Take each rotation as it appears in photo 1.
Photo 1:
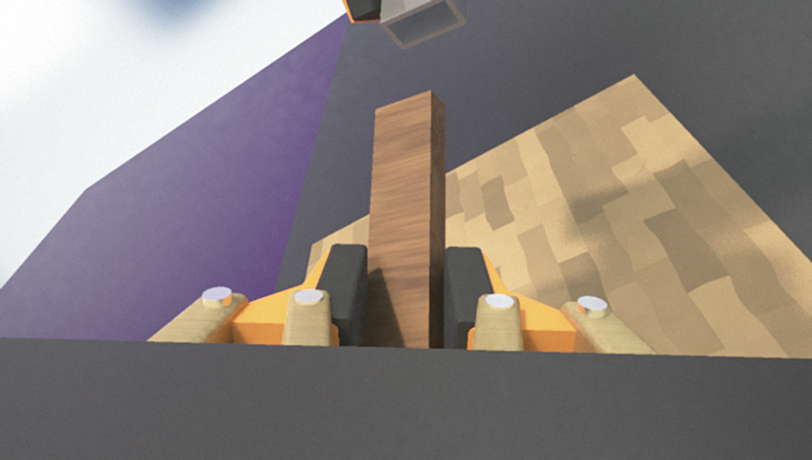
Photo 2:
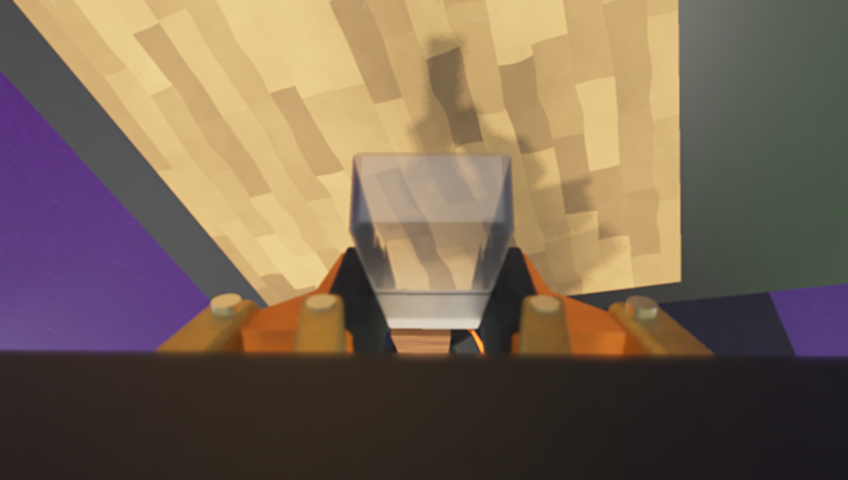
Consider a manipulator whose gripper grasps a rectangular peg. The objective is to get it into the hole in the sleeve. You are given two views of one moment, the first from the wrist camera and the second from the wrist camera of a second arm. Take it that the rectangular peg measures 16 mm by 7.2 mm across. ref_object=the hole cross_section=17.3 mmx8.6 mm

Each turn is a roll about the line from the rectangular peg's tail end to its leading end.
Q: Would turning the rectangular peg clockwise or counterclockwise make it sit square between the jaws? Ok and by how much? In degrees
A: 32° clockwise
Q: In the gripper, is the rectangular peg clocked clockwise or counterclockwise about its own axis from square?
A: Counterclockwise
